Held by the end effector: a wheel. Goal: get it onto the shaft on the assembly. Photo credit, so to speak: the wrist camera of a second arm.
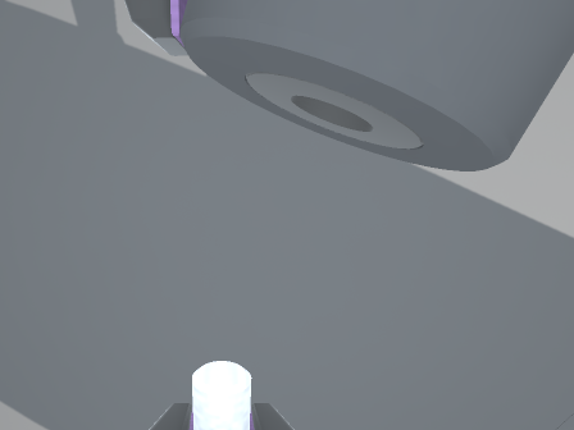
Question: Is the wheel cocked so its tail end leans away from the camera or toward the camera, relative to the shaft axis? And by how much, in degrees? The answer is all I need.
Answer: 3° away

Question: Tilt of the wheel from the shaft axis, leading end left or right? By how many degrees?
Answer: 20° left
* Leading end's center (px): (331, 114)
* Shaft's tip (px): (221, 373)
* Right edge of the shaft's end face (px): (245, 374)
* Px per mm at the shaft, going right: 7.1
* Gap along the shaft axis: 31.8 mm
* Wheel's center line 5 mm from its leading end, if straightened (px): (337, 54)
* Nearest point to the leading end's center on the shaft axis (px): (221, 116)
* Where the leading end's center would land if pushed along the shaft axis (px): (303, 383)
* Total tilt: 20°
